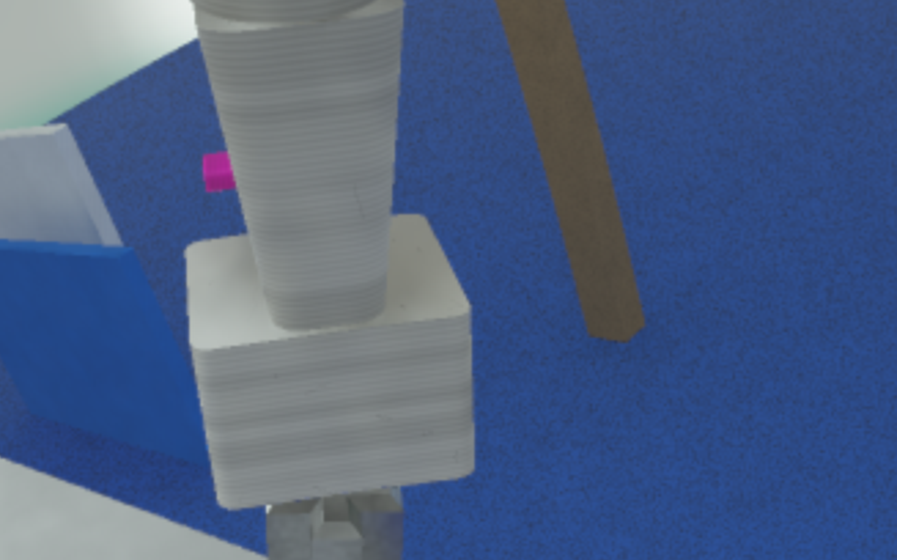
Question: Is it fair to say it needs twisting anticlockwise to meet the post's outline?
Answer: No
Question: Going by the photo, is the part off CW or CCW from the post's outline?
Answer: It's off 4° CCW.
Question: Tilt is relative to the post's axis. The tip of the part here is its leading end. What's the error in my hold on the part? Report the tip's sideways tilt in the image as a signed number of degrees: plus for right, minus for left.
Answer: 5°
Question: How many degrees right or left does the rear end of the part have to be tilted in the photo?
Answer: 5° right.
